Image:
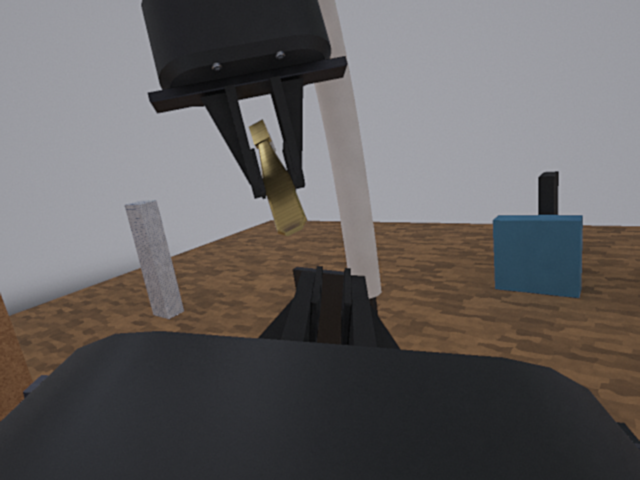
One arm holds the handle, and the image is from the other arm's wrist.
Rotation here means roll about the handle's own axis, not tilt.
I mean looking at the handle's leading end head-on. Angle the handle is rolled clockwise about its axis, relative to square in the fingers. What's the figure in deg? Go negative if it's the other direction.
-18

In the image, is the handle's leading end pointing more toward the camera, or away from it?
toward
